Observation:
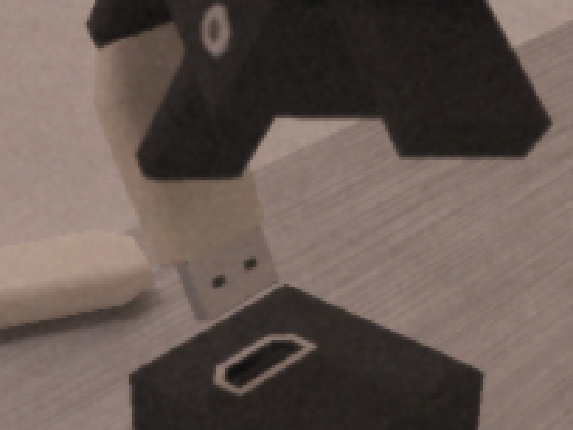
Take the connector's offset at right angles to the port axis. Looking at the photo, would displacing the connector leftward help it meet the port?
No
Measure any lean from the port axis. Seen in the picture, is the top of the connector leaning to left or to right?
left
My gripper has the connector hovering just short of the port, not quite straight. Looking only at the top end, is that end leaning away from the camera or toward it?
Away from the camera.
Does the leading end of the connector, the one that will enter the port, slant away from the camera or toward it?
toward
